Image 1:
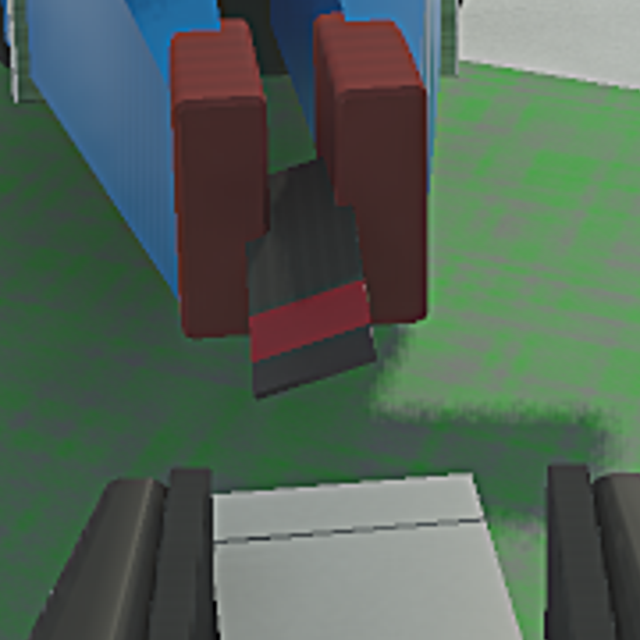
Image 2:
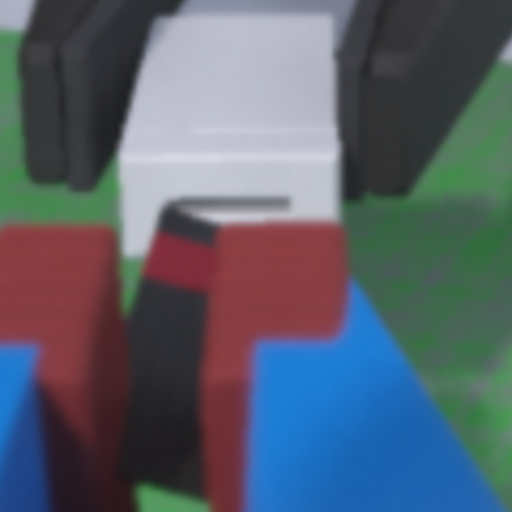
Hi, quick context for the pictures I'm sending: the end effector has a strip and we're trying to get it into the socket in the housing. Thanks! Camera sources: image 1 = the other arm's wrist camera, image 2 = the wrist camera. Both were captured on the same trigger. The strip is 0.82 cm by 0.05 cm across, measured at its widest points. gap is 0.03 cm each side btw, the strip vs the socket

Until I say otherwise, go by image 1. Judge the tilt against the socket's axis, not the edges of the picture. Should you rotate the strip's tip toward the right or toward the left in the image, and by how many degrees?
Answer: Toward the right, 3°
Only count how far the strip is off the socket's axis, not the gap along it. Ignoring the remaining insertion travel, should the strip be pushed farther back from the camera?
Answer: Yes.
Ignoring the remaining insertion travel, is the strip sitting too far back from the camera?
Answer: No.
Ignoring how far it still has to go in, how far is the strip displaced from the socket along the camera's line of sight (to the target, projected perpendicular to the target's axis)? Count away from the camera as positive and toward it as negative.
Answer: -3.9 mm
